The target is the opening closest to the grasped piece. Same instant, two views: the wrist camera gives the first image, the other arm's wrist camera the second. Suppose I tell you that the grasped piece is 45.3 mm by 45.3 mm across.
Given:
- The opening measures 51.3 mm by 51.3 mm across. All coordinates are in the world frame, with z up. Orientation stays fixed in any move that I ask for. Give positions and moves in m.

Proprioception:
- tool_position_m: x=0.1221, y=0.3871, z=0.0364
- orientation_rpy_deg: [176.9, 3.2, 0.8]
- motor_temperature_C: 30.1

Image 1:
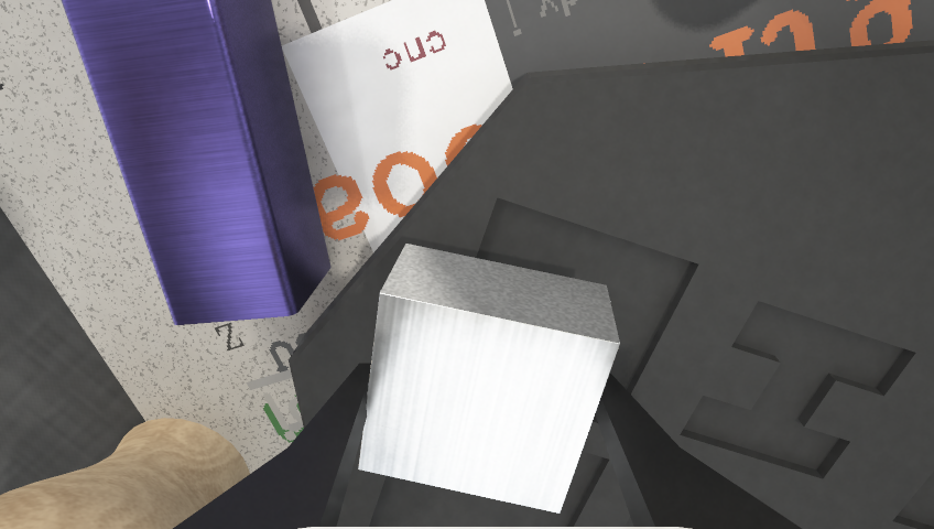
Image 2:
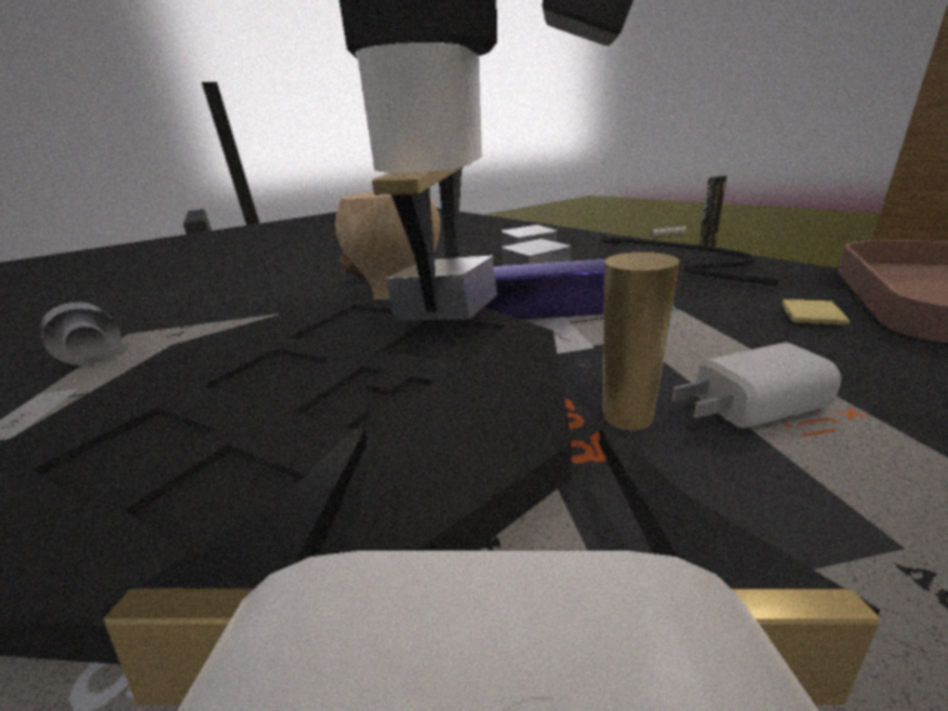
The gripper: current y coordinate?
0.3871
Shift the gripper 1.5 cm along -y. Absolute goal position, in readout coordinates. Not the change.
x=0.1221, y=0.3721, z=0.0364
